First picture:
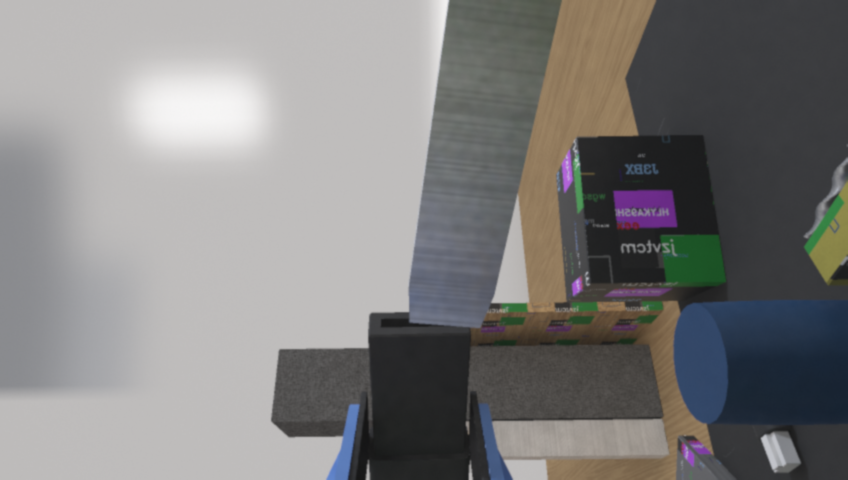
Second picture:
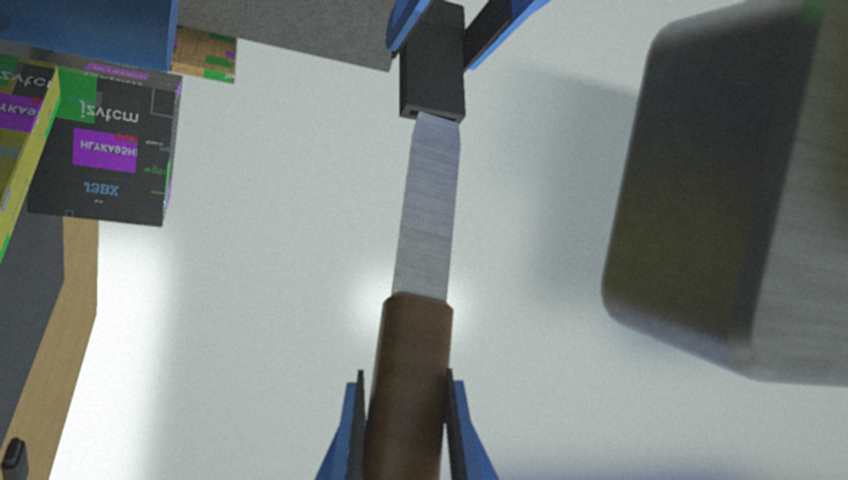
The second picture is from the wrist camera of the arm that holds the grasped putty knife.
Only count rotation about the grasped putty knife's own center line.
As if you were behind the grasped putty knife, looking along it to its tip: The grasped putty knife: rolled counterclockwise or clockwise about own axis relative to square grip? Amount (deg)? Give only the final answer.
clockwise, 19 degrees
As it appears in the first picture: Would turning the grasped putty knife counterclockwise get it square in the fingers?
yes
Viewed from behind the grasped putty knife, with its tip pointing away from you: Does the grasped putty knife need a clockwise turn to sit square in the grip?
no
